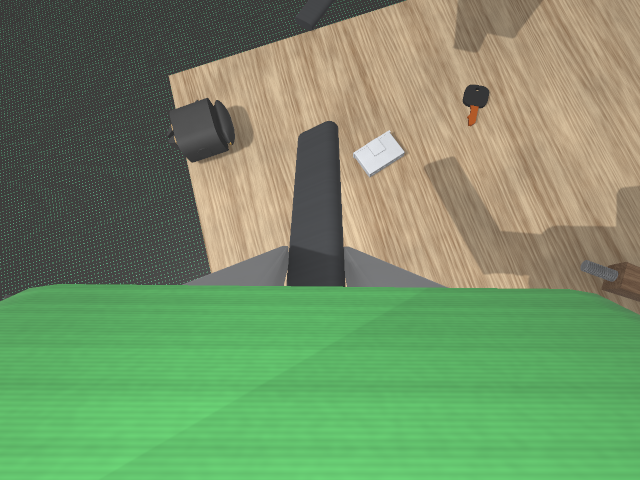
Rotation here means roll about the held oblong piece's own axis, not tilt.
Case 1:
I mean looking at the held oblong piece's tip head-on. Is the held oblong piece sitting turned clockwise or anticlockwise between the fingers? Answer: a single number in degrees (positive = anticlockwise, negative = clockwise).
-29.6

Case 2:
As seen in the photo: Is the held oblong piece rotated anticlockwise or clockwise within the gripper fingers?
Anticlockwise

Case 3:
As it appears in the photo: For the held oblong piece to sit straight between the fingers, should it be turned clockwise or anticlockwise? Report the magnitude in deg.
29.6° clockwise
